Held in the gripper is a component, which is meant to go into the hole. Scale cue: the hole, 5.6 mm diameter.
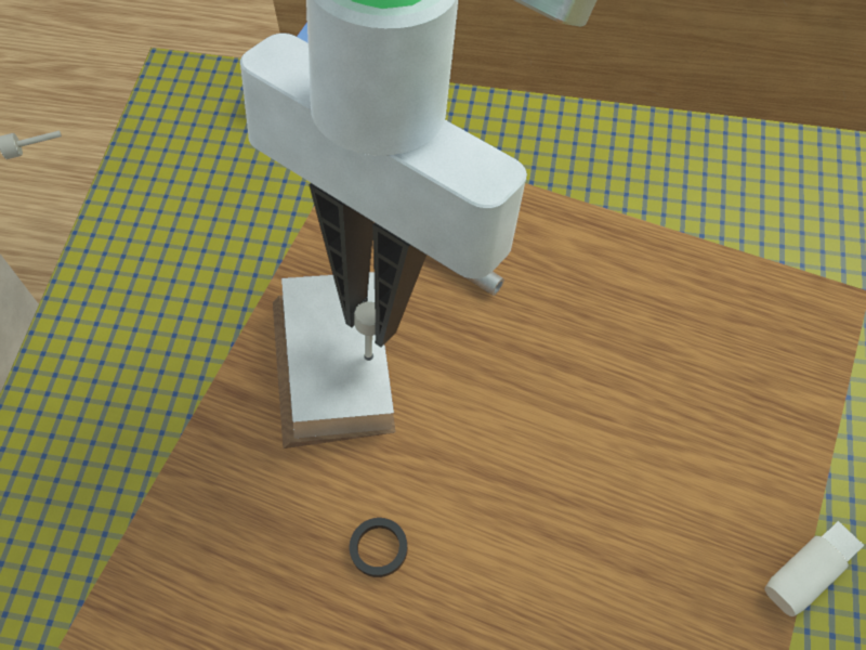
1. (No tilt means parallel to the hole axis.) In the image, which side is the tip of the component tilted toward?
Right
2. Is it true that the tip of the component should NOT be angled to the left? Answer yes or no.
no
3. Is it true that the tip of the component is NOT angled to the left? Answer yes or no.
yes
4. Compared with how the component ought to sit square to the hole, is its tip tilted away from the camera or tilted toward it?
Toward it
